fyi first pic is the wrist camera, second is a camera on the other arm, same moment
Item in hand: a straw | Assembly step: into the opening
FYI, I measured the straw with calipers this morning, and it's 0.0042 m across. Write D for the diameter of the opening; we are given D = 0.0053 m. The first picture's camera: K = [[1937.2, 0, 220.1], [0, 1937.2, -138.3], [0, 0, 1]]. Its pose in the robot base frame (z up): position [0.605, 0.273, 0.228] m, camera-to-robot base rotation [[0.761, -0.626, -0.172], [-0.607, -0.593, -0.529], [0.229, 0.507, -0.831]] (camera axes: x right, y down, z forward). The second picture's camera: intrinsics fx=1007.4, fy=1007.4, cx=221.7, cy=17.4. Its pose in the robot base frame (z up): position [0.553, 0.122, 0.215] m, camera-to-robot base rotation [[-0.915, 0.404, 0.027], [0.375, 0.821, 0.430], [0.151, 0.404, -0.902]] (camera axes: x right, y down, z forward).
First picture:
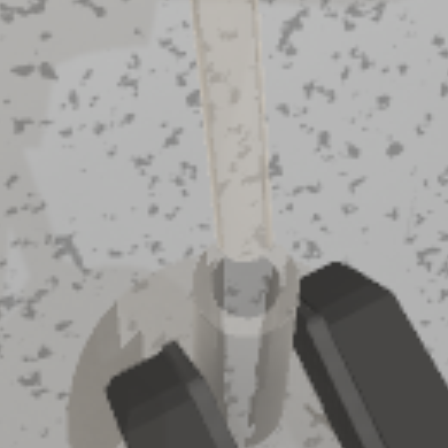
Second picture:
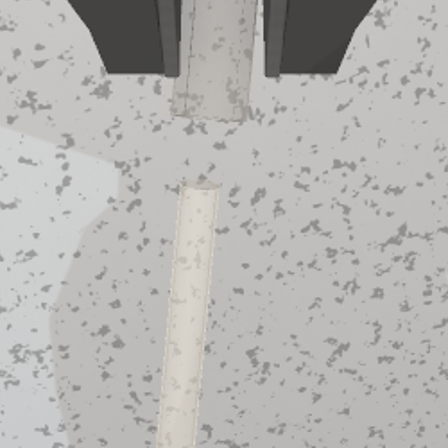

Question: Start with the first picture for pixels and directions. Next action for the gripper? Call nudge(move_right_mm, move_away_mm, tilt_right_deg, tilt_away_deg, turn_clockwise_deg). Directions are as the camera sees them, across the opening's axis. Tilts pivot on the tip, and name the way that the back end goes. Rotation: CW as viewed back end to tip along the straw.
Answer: nudge(0.3, -1.1, 4, -7, 0)
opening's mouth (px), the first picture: (245, 284)
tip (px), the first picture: (244, 236)
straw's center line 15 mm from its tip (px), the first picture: (235, 128)
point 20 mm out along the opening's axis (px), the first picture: (252, 182)
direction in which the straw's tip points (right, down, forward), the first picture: [0.05, 0.63, 0.78]
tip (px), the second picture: (199, 184)
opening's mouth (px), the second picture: (208, 118)
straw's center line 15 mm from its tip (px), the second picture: (187, 321)
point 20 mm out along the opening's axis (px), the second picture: (191, 310)
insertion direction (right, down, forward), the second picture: [0.09, -0.99, 0.06]
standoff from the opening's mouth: 7.1 mm
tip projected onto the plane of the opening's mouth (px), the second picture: (206, 117)
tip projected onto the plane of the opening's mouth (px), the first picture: (242, 270)
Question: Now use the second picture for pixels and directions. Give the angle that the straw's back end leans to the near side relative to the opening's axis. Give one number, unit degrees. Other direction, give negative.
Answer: -8
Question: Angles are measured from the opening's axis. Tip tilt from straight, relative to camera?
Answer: 8° toward the camera.
